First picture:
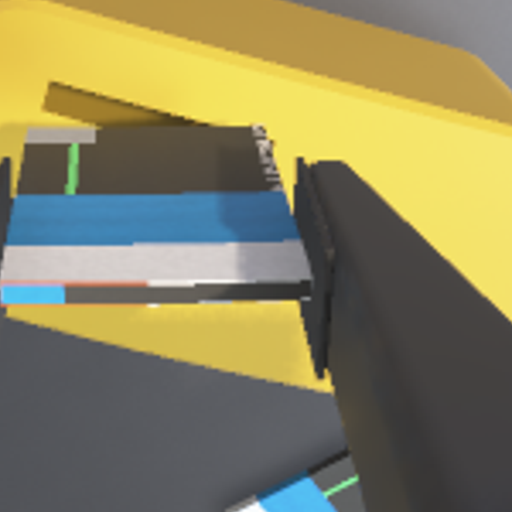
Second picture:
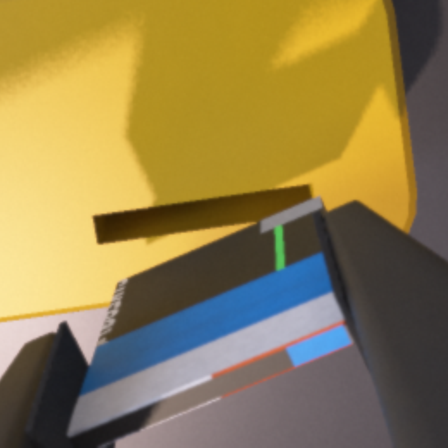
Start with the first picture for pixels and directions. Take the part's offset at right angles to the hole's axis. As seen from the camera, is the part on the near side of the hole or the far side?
near

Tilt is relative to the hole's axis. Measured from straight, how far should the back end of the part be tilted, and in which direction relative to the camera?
2°, toward the camera

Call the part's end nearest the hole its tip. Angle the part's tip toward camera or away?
away

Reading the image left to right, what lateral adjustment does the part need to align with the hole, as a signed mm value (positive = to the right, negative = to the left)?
+1.4 mm

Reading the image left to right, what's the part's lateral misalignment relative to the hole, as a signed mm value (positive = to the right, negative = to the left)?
-1.4 mm

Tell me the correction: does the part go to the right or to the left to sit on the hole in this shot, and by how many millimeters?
To the right, 1.4 millimeters

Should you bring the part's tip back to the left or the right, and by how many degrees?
The right, 2°

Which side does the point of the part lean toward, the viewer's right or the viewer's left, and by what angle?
The viewer's left, 2°

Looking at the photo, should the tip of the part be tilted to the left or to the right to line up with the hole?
To the right.

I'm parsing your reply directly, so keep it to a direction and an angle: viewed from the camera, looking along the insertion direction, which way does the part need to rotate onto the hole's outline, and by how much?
clockwise 16°
